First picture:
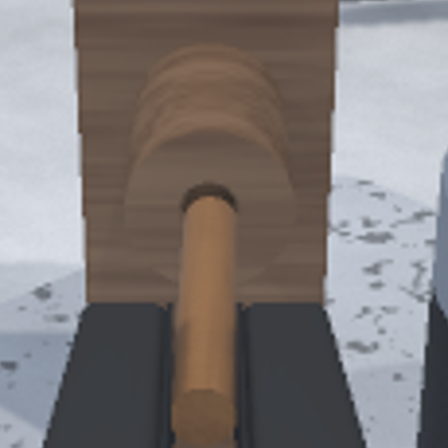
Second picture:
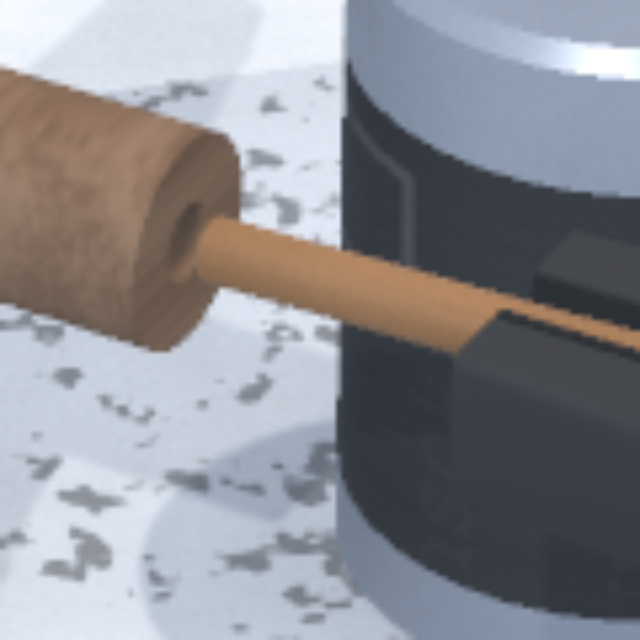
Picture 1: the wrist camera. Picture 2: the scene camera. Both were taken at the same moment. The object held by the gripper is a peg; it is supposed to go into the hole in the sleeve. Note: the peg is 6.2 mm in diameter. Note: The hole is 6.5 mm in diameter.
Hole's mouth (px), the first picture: (209, 211)
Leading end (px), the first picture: (210, 221)
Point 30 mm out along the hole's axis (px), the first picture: (210, 338)
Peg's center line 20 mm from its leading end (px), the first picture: (207, 296)
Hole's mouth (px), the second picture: (187, 241)
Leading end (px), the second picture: (213, 249)
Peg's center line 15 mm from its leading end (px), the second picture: (359, 290)
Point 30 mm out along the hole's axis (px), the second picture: (486, 334)
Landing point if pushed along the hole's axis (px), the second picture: (187, 241)
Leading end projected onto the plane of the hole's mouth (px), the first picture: (210, 211)
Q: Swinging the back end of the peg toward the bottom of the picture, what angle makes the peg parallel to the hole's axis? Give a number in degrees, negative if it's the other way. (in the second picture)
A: 1.3
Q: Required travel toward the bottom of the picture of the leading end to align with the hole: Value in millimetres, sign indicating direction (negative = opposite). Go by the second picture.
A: 0
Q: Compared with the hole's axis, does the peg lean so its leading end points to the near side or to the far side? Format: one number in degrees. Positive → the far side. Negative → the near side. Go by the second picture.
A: 2.3
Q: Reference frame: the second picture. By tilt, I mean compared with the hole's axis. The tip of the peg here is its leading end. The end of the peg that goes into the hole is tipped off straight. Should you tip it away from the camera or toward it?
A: toward
